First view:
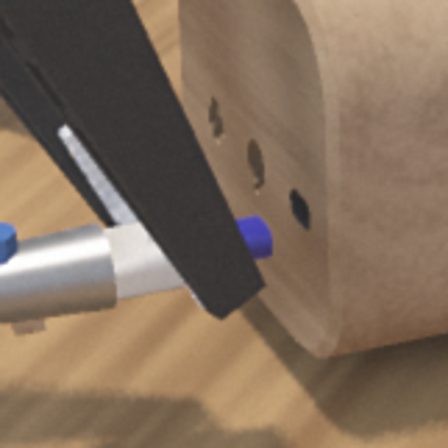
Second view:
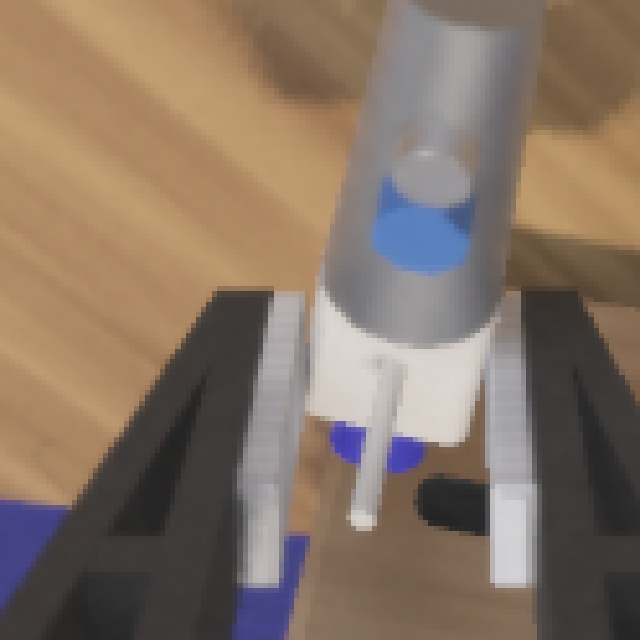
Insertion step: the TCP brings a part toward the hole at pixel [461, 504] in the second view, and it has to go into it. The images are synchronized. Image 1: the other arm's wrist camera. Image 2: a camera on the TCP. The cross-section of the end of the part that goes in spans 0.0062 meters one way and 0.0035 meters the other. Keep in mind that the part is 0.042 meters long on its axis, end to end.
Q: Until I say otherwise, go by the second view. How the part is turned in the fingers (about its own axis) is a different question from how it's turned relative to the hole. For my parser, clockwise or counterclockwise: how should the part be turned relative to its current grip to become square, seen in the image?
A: counterclockwise

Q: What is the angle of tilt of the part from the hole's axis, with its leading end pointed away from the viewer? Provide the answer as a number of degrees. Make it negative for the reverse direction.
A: -1

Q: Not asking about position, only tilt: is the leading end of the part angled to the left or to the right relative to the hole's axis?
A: left

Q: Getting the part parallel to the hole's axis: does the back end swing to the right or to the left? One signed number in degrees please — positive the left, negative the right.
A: 3
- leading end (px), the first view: [265, 236]
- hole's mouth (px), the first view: [300, 209]
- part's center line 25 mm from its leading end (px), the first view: [36, 278]
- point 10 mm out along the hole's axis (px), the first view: [214, 225]
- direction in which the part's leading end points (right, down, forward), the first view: [0.95, -0.15, 0.28]
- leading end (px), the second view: [377, 444]
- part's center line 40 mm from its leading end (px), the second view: [467, 11]
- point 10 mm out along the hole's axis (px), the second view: [476, 424]
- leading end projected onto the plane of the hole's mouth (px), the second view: [371, 494]
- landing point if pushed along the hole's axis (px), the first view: [320, 225]
